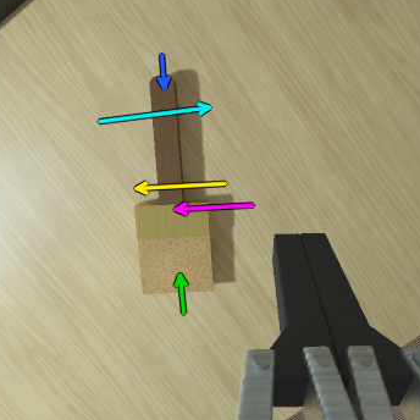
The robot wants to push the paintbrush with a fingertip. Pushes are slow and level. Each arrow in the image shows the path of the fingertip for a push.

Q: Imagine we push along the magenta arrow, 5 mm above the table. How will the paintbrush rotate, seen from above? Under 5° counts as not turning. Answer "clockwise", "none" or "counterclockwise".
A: none
